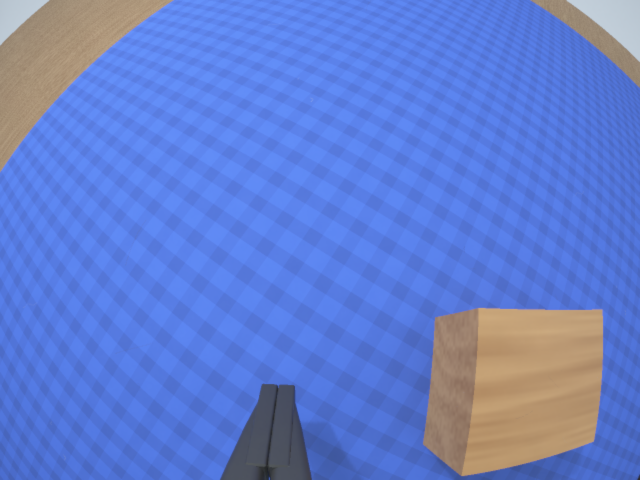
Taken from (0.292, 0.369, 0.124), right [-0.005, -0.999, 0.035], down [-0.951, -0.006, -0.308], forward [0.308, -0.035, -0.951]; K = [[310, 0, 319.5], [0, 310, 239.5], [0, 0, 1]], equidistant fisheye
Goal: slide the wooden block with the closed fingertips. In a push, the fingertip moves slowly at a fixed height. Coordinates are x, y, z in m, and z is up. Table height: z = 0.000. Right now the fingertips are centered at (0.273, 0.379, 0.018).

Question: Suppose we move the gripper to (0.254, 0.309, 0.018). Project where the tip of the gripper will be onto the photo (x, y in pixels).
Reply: (471, 426)

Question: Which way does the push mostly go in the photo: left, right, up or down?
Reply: right

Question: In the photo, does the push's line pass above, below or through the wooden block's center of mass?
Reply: Below it

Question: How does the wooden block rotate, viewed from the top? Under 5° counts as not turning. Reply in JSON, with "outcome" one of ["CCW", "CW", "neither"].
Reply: {"outcome": "CCW"}
